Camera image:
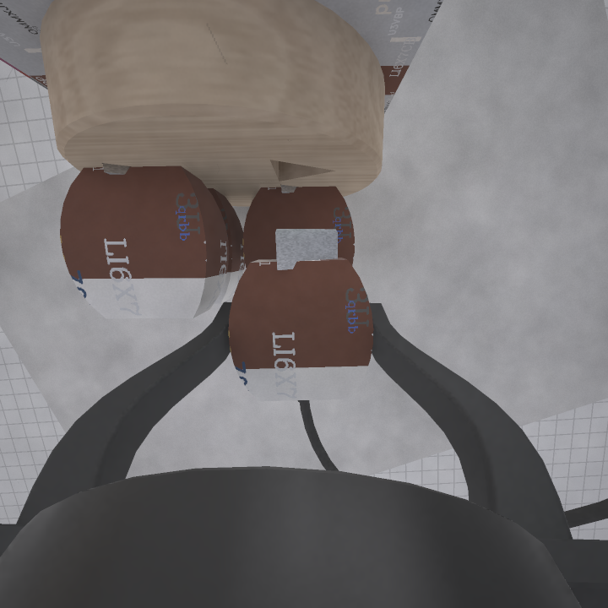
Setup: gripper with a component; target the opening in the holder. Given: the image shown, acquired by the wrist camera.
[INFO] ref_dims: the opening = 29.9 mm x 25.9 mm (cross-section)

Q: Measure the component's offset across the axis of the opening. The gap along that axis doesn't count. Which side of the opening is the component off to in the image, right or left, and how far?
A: Right, 0.9 mm
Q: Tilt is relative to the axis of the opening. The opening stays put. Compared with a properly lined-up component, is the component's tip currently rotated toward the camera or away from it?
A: The tip is rotated 2.1° toward the camera.
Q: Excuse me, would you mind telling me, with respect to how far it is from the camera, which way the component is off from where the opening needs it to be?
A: Too near the camera
